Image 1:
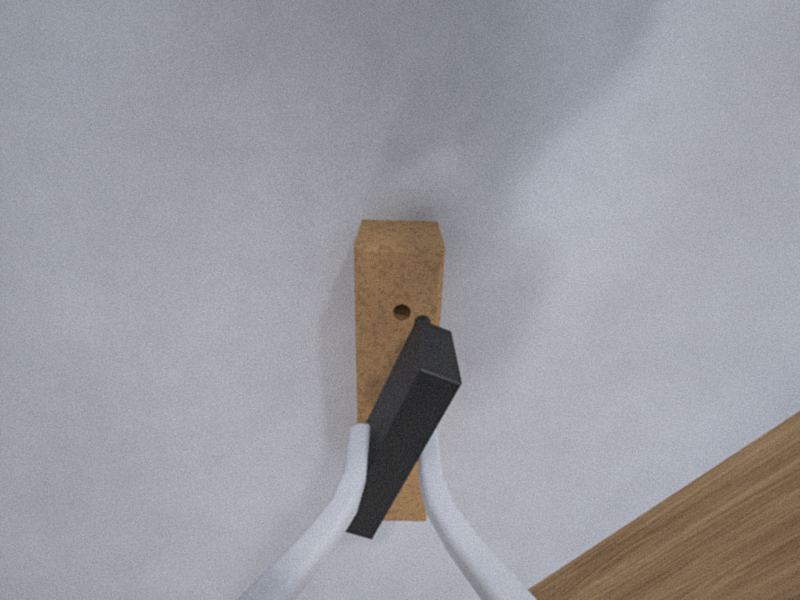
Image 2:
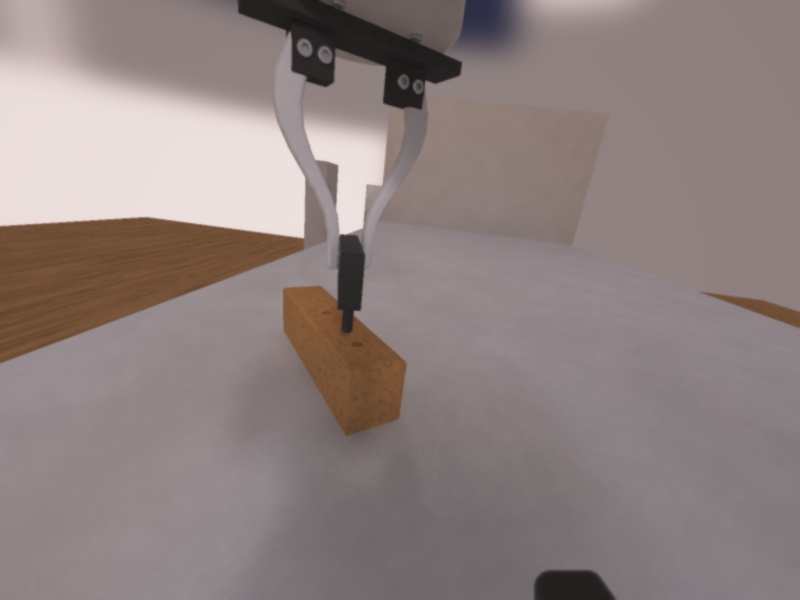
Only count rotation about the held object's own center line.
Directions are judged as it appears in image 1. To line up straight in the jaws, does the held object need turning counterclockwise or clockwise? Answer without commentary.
counterclockwise
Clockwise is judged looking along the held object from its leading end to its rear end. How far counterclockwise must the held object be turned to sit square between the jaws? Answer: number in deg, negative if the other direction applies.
-21
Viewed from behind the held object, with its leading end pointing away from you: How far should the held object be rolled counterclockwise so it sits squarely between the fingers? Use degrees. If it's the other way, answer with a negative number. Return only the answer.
+21
